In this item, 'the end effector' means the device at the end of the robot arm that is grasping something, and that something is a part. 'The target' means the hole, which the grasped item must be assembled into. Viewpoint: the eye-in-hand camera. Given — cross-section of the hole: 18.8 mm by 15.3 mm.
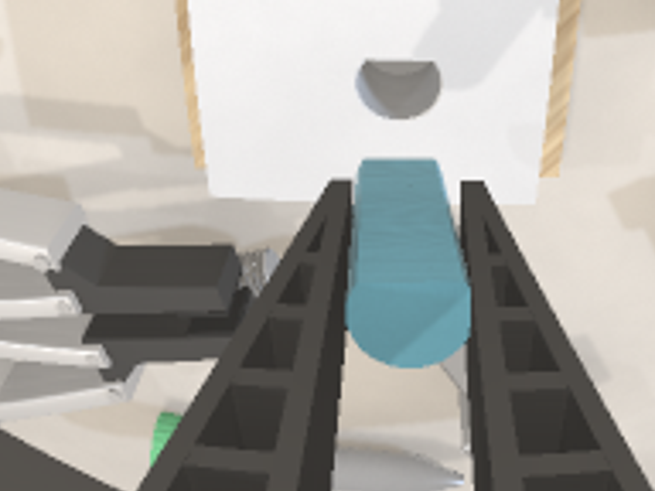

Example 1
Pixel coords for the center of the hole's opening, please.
(398, 85)
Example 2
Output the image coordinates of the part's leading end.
(399, 181)
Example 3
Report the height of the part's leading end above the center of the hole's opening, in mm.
32
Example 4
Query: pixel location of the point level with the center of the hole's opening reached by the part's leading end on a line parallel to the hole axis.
(400, 98)
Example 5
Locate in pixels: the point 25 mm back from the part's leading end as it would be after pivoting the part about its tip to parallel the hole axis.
(398, 270)
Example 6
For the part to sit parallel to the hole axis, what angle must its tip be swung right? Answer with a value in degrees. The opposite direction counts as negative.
2
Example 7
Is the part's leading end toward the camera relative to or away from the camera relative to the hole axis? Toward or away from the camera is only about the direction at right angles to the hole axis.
Away
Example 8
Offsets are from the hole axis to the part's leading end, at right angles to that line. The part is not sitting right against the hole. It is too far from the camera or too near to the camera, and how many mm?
Too far from the camera, by 3 mm.
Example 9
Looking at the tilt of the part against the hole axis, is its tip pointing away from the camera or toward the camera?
Away
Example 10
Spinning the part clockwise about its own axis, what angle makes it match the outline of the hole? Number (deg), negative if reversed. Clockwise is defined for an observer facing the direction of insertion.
1
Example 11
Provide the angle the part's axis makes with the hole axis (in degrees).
18
